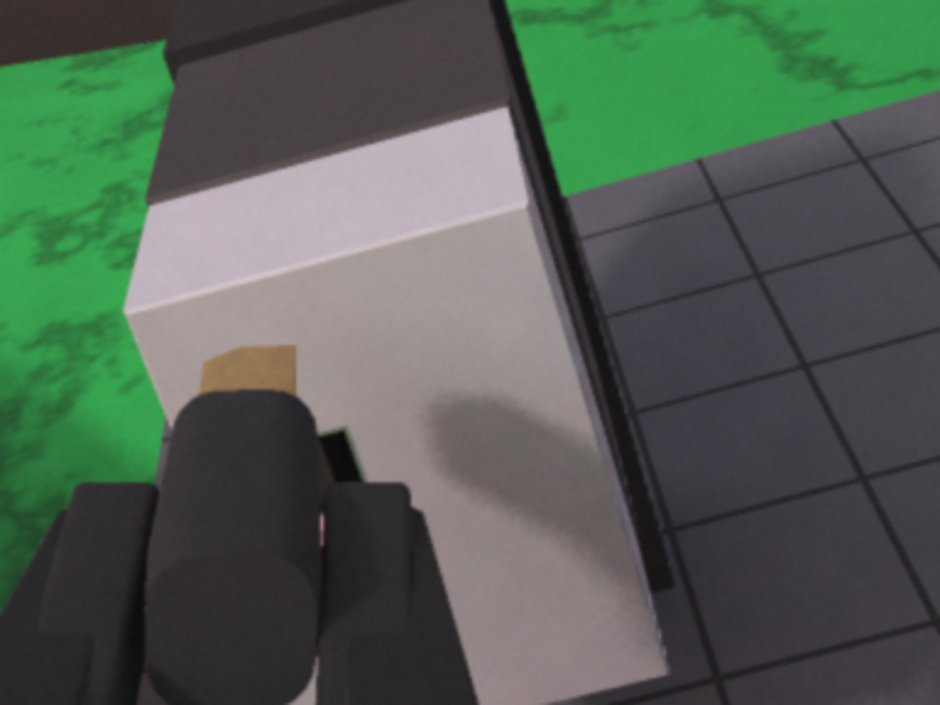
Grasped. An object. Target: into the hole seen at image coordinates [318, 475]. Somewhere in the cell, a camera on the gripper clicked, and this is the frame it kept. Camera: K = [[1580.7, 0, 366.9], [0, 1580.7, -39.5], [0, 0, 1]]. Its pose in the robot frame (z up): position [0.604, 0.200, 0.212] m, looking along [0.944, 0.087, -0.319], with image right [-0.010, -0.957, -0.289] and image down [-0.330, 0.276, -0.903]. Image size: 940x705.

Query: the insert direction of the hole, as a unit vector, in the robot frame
[1.00, 0.00, 0.00]

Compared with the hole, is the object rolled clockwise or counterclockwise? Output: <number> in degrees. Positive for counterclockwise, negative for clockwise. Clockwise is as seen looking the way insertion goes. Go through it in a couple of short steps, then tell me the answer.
Across its tip, its midline runs from (204, 394) to (296, 392)
Matched to the hole, that would run from (206, 407) to (294, 380)
So it's rolled about 17° clockwise
Final answer: -17

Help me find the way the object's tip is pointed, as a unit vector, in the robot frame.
[0.97, 0.10, -0.21]

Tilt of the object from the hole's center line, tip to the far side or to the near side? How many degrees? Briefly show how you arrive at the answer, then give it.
If it were straight, the object would be seen about 35° from end-on
It's seen about 21° from end-on
Its back end leans 35 - 21 = 14° to the near side, so its tip points to the far side
Final answer: 14° to the far side

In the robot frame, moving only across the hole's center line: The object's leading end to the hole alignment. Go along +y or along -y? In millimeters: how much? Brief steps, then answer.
Move right ≈ 6.3 mm, along [0.00, -0.94, -0.35]
Move to the far side ≈ 19.5 mm, along [0.00, 0.35, -0.94]
y: 6.3 × -0.94 + 19.5 × 0.35 = 0.9 mm
Final answer: 0.9 mm +y

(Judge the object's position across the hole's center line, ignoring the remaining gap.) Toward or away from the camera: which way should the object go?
Away from the camera

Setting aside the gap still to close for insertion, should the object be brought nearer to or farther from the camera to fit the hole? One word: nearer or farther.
farther

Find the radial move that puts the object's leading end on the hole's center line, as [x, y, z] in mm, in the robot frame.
[0.0, 1.0, -20.4]
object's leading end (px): (250, 393)
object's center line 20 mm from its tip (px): (241, 503)
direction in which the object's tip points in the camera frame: [-0.04, -0.10, 0.99]
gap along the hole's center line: 15.7 mm
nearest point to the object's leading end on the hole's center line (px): (314, 594)
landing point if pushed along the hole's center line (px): (261, 290)
